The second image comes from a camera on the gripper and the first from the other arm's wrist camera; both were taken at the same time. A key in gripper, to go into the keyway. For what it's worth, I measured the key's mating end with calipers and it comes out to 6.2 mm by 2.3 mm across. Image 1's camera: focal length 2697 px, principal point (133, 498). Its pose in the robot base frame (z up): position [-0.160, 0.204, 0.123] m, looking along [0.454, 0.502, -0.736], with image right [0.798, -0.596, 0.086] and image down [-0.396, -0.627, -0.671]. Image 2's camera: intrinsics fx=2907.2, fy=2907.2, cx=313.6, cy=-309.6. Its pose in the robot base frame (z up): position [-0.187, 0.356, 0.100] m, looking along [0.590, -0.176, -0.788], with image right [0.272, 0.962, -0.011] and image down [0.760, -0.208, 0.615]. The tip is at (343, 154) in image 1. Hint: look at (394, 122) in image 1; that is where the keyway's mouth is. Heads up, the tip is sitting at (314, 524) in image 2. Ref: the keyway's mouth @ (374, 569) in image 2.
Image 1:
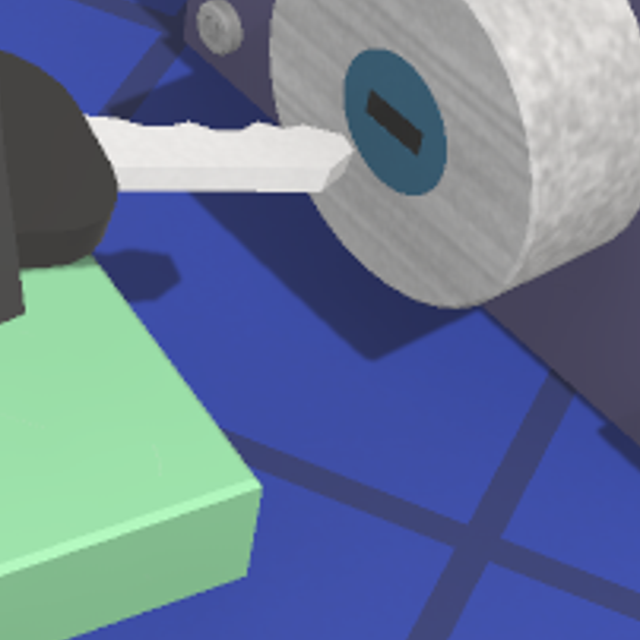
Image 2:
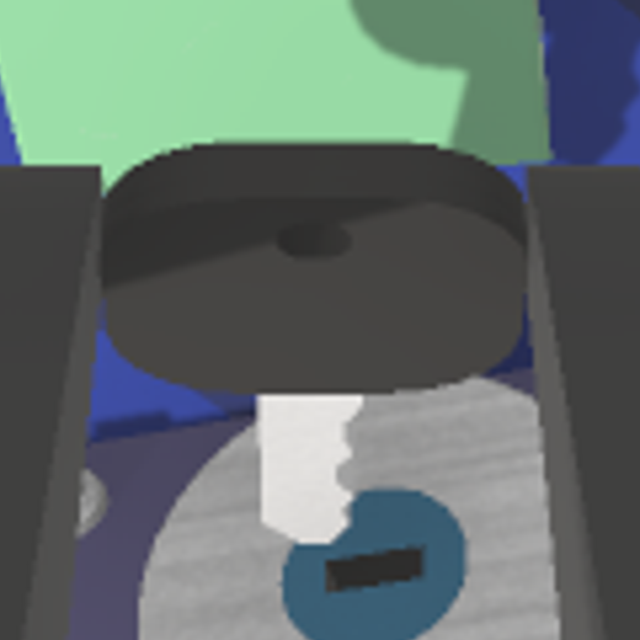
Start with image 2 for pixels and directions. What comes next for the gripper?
Tilt the key's tail end 10° to the left and 18° away from the viewer, pivoting on its tip. Move the key 2.2 mm to the right. Then slide it straight in.
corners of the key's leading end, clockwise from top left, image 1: (343, 135), (353, 150), (343, 173), (333, 158)
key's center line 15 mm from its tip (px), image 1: (170, 152)
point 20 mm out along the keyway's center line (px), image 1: (193, 210)
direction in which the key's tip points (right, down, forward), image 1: [0.89, -0.05, 0.46]
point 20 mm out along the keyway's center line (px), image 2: (286, 372)
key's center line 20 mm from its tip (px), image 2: (314, 381)
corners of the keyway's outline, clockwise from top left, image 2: (325, 560), (423, 544), (423, 578), (324, 594)
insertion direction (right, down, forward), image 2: [0.27, 0.76, 0.59]
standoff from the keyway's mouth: 7.1 mm
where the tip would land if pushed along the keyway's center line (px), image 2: (344, 591)
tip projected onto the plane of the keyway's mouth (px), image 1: (412, 123)
